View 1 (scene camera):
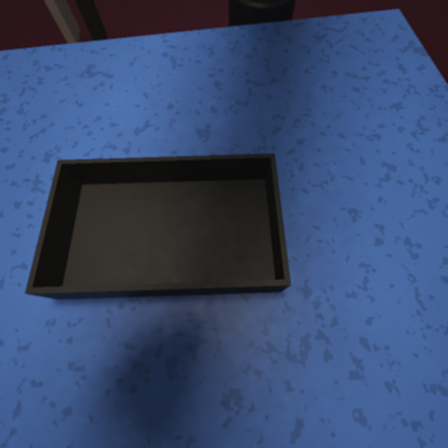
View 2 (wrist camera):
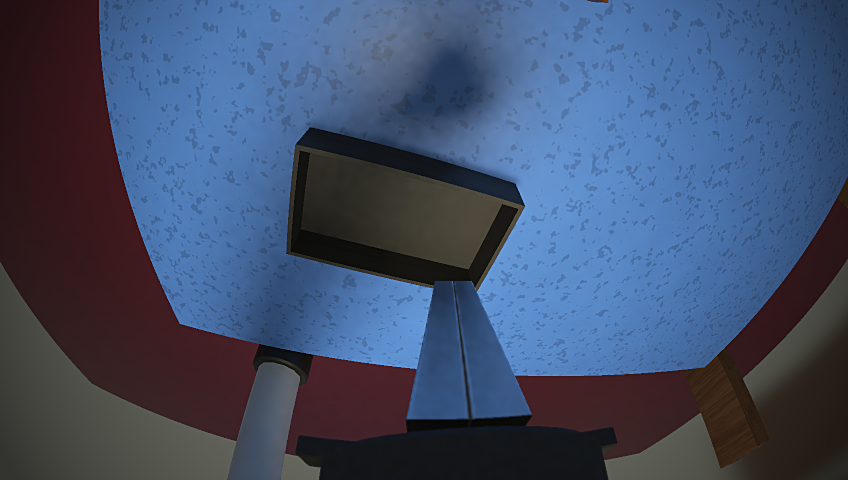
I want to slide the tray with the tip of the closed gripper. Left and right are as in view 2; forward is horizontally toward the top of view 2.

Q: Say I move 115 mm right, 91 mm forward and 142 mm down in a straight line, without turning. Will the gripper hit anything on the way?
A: No.
